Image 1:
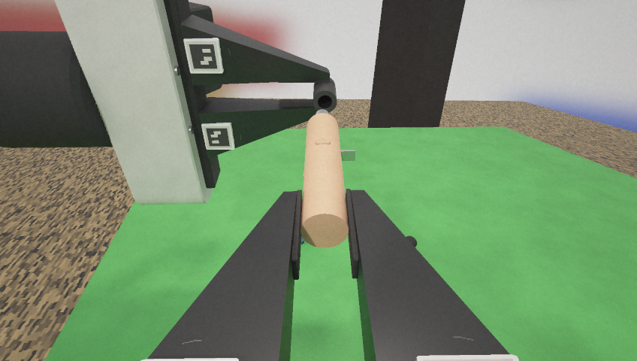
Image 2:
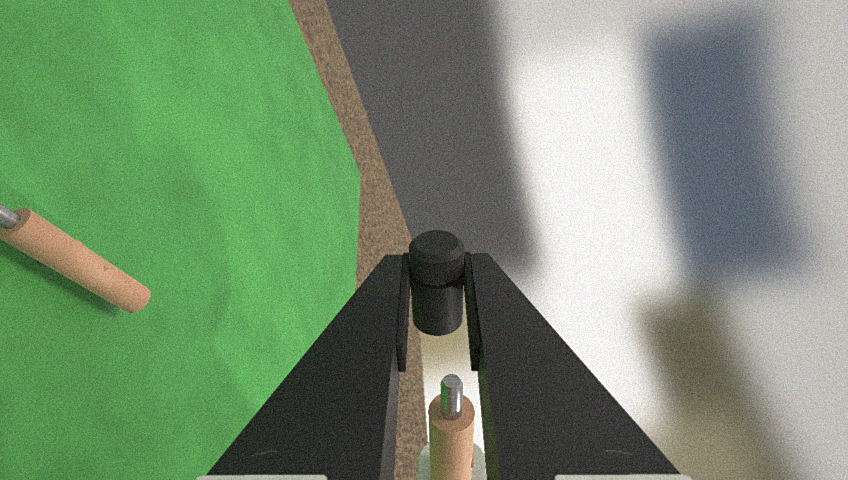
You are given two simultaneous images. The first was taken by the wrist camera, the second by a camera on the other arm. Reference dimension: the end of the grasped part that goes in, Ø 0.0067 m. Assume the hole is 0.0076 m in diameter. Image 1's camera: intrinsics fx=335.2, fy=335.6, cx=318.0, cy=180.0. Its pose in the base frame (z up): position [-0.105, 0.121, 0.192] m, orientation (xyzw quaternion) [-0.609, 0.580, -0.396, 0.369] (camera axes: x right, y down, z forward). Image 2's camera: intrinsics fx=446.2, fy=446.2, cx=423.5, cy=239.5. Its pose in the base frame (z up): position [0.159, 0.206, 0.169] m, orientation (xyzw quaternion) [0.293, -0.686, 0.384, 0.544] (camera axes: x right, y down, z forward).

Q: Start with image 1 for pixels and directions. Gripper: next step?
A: Shift the grasped part 1.5 mm right and 3.9 mm farther from the camera. Then slide it straight in.
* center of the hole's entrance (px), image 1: [324, 102]
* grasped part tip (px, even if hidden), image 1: [322, 114]
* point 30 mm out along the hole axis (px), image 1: [325, 127]
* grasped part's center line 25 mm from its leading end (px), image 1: [322, 139]
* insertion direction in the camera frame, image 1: [0.00, -0.60, 0.80]
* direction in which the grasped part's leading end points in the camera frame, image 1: [0.00, -0.60, 0.80]
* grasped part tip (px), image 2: [451, 380]
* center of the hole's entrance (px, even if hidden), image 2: [437, 317]
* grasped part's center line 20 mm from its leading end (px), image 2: [451, 422]
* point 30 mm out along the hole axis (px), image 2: [438, 391]
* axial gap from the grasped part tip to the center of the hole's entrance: 23.0 mm
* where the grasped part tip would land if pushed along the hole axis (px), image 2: [452, 322]
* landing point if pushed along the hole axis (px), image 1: [322, 95]

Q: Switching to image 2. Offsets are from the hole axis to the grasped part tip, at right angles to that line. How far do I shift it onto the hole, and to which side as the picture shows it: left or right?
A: 3.8 mm to the left

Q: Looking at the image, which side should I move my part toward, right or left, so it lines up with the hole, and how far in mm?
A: Left, 3.8 mm
